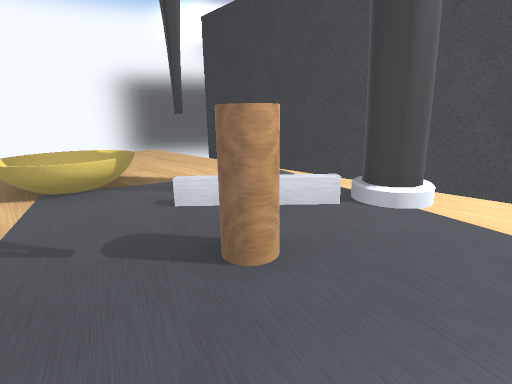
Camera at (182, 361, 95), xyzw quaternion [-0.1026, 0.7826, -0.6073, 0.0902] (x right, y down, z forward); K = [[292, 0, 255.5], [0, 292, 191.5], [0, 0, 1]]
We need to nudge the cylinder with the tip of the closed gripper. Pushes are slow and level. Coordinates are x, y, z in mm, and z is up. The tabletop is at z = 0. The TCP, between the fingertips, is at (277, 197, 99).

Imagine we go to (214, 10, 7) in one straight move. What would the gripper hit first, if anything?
The cylinder
